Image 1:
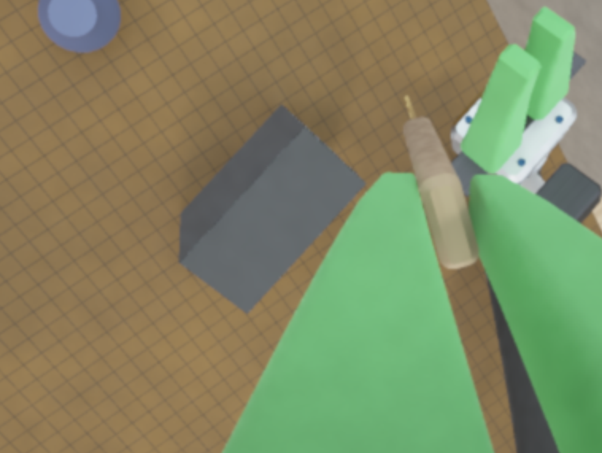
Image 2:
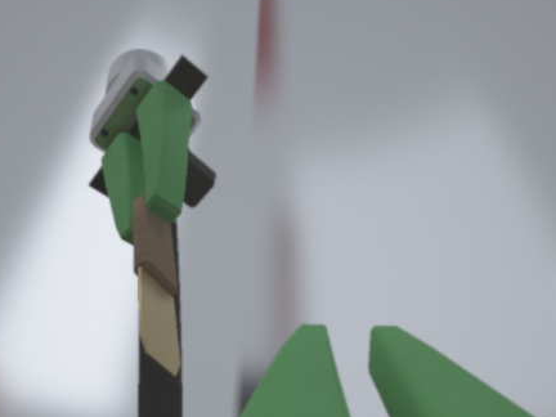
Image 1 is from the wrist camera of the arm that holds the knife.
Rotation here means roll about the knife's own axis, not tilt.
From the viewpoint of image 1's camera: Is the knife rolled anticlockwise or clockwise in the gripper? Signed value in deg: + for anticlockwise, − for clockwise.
+18
